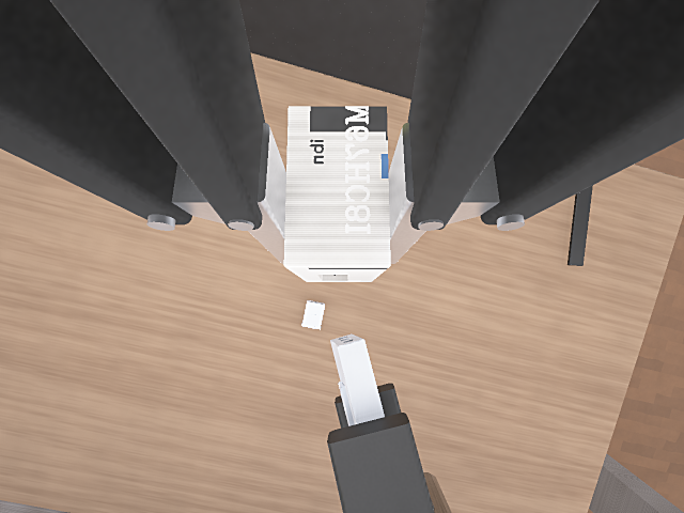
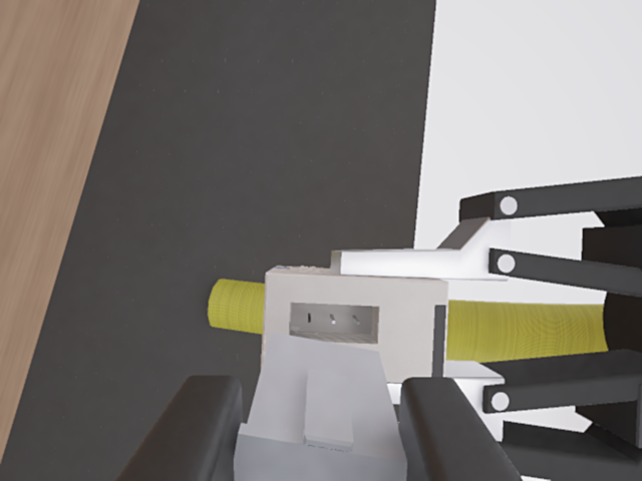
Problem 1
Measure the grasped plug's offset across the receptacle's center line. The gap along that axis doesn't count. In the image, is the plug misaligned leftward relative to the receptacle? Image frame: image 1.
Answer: No
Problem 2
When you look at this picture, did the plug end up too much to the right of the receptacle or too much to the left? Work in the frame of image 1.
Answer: right
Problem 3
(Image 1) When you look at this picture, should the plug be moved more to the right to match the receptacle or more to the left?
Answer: left
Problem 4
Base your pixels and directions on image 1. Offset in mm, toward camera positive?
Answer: -3.5 mm
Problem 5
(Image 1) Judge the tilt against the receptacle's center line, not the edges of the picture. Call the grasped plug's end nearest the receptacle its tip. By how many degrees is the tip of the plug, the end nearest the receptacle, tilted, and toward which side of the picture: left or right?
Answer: 15° to the left
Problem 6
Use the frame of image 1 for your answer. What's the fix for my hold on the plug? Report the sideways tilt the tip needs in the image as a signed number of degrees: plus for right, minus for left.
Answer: 15°
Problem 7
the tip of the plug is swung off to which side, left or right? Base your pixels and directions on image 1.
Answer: left
